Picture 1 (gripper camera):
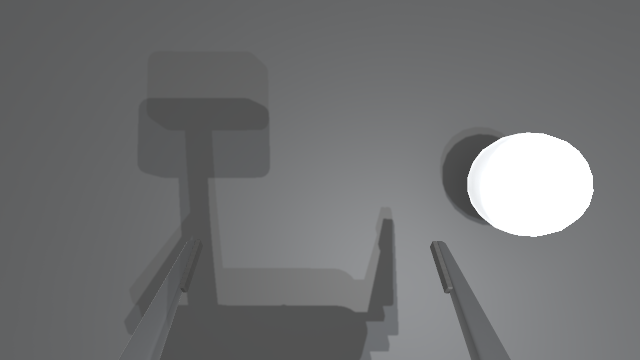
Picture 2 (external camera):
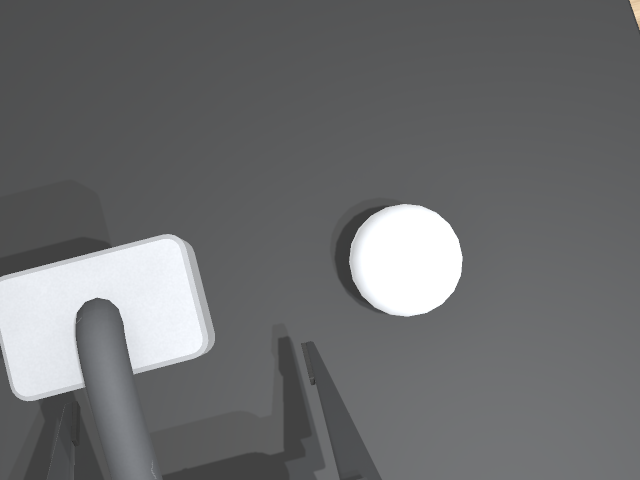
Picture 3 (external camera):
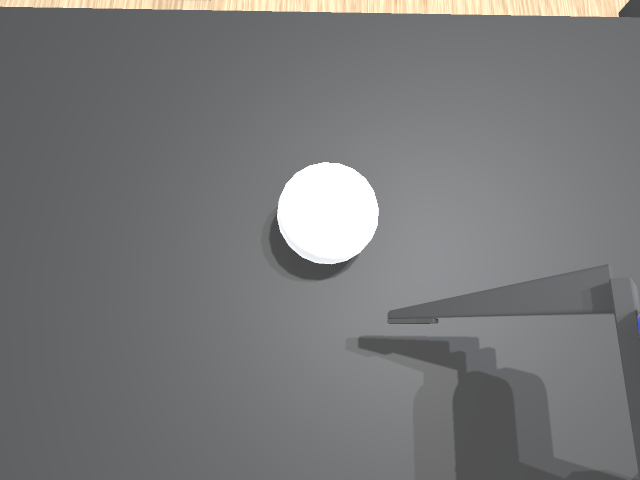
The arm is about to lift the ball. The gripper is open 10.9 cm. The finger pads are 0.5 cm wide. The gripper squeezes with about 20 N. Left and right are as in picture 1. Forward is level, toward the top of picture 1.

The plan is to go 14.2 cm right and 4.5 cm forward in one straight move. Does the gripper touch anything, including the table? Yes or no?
Yes
